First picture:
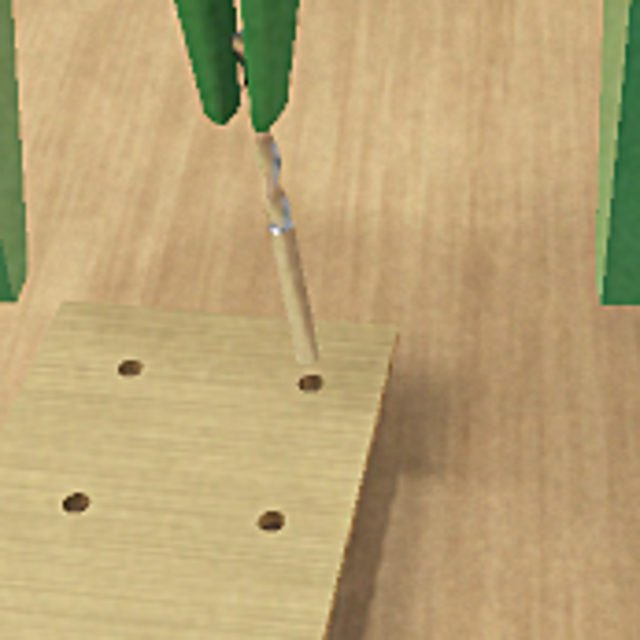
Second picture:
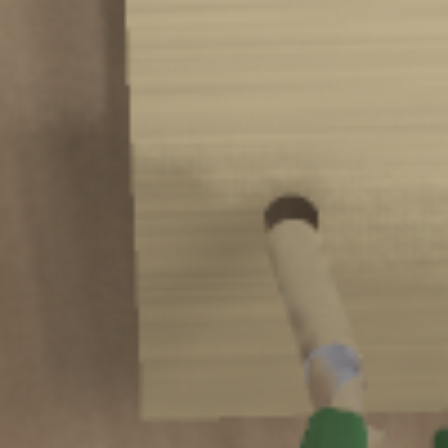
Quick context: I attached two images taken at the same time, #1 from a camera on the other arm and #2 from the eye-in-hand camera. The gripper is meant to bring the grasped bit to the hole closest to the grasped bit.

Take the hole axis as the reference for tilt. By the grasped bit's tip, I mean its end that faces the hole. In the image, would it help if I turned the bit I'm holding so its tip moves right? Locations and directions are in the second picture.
Yes
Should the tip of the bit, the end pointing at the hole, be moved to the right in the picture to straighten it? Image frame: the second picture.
Yes
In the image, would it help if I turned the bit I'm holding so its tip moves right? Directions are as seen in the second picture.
Yes
